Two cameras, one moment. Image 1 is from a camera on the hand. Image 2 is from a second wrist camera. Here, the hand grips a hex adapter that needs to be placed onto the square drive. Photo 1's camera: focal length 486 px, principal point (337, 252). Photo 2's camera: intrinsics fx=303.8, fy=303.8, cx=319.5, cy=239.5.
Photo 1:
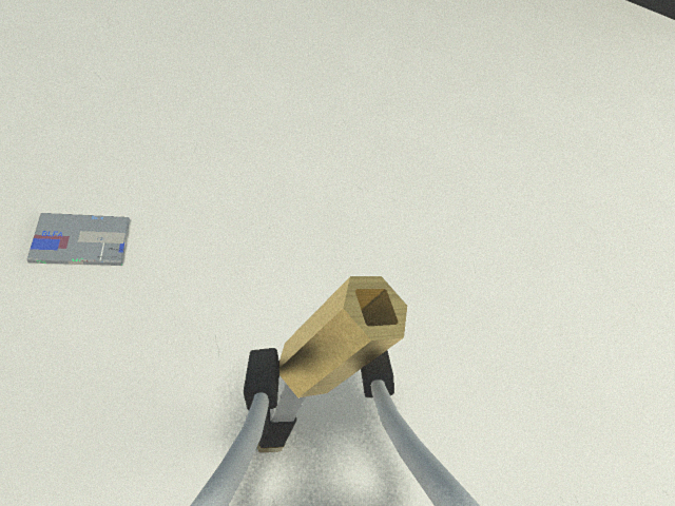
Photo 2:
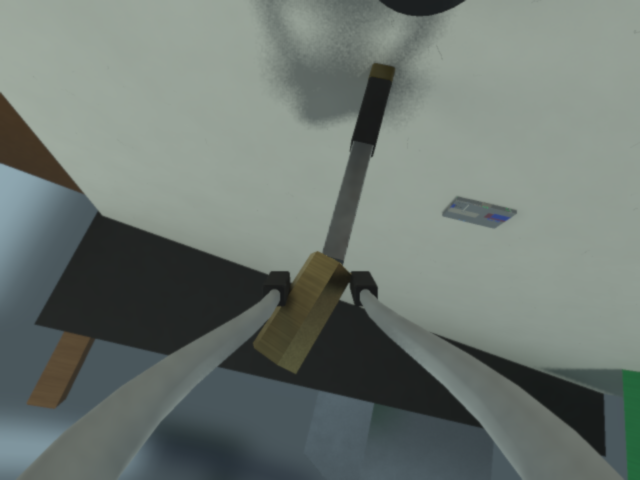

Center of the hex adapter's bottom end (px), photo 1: (305, 368)
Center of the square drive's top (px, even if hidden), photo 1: (303, 355)
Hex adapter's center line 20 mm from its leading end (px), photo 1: (336, 341)
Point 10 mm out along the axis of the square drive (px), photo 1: (309, 342)
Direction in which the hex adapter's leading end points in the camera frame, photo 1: [-0.47, 0.53, 0.70]
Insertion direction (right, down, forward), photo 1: [-0.21, 0.56, 0.80]
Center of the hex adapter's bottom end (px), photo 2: (331, 264)
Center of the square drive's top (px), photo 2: (332, 260)
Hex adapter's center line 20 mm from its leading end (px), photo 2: (304, 308)
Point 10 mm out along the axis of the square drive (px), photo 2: (326, 283)
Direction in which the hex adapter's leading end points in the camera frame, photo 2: [0.52, -0.81, 0.27]
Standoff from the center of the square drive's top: 2.8 mm
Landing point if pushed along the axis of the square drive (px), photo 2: (333, 257)
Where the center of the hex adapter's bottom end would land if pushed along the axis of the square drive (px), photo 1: (303, 371)
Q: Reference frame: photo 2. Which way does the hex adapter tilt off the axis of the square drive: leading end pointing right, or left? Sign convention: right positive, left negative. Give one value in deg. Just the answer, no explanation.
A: 16
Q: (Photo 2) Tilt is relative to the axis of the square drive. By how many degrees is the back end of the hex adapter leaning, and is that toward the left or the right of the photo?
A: 16°, toward the left.
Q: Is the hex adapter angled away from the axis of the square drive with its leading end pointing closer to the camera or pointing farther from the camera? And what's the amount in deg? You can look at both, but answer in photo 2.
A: 1° closer
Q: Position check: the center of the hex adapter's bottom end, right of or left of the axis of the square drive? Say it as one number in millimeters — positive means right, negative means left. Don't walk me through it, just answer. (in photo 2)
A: 0.1
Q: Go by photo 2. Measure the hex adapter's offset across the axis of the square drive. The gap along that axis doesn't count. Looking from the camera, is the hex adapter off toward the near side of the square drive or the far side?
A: Near side
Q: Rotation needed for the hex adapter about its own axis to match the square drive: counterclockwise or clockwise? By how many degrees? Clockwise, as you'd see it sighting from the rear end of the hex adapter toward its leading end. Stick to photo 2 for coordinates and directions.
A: 11° clockwise
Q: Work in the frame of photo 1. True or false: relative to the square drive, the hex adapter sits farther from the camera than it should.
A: False
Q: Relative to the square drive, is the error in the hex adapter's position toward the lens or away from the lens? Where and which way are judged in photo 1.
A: Toward the lens
